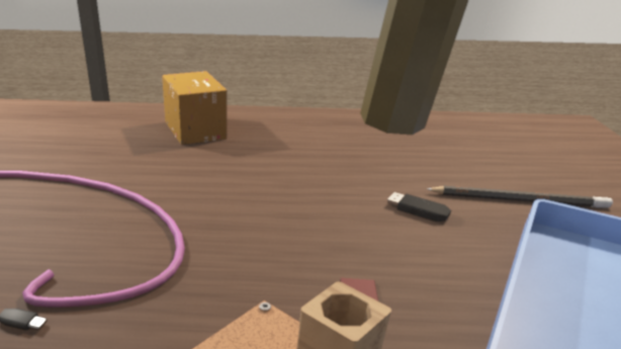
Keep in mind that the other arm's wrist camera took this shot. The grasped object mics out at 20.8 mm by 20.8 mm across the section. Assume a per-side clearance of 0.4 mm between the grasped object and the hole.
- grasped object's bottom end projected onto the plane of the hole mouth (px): (353, 312)
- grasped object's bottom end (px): (392, 120)
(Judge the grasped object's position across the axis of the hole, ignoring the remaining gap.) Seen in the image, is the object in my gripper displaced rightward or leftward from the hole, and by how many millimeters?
Rightward, 4 mm
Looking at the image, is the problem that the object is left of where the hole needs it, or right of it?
It's right of it.
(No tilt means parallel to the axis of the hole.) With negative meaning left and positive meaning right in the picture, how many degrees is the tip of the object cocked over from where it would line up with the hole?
-5°
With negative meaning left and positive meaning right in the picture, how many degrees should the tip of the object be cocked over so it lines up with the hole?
5°
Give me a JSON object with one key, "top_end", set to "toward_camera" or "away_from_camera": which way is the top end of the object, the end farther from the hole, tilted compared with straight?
{"top_end": "toward_camera"}
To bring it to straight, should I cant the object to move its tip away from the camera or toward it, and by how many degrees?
Tip toward the camera, 3°
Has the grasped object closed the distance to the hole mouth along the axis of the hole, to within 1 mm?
no
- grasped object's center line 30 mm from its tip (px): (419, 28)
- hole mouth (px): (346, 309)
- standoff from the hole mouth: 88 mm
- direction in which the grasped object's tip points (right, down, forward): [-0.08, 0.75, 0.65]
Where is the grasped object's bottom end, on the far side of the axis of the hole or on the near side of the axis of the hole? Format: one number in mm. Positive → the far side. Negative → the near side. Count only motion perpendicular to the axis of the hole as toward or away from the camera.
-1
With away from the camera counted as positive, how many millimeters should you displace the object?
1 mm
